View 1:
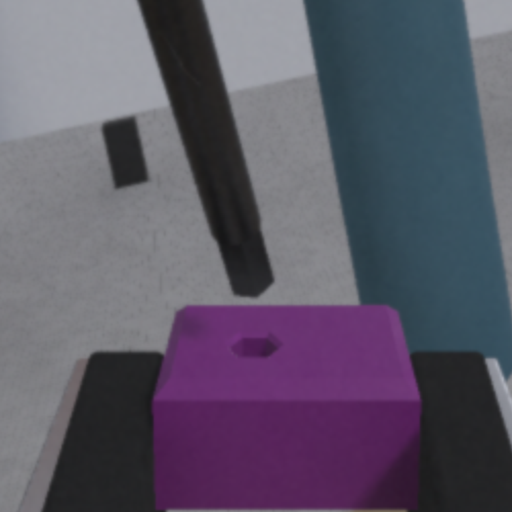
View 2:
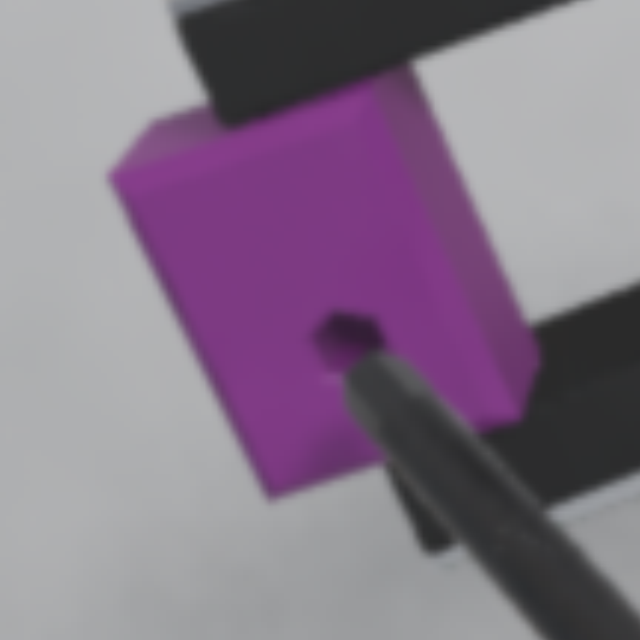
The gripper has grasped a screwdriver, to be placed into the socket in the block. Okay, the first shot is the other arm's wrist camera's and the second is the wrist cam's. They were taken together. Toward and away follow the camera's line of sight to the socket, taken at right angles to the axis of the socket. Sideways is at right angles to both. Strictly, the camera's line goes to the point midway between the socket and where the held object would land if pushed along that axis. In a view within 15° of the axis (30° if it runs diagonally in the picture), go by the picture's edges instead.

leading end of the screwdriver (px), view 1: x=251, y=281
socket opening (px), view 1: x=253, y=344
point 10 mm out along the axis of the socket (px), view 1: x=253, y=269
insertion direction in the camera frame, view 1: [0.00, 0.99, 0.17]
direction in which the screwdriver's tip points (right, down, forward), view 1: [0.17, 0.80, 0.58]
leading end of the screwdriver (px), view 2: x=374, y=383
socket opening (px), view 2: x=349, y=348
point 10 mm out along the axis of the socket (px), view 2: x=325, y=397
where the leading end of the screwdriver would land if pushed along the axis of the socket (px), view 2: x=397, y=332
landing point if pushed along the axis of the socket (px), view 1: x=252, y=360
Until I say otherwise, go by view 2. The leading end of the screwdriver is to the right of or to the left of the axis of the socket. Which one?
right
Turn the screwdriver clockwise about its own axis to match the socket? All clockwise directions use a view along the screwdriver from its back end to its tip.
no
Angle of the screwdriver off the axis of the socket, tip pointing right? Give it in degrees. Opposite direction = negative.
-25
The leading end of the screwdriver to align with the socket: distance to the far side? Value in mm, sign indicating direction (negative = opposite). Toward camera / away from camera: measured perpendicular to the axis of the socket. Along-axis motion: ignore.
3.0
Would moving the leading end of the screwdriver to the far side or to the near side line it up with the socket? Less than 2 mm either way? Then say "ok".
far side
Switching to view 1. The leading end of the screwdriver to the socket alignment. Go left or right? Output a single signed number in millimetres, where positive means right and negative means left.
0.2
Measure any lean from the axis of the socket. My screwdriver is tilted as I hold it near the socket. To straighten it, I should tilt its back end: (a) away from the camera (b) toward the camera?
a
